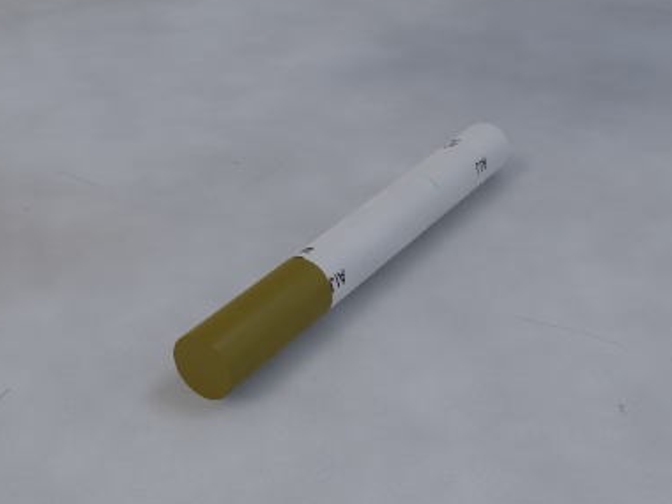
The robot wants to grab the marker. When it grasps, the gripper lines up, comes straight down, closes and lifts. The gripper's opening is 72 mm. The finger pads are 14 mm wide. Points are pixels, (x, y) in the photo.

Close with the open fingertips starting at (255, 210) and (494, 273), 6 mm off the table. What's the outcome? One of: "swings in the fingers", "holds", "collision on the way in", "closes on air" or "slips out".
holds
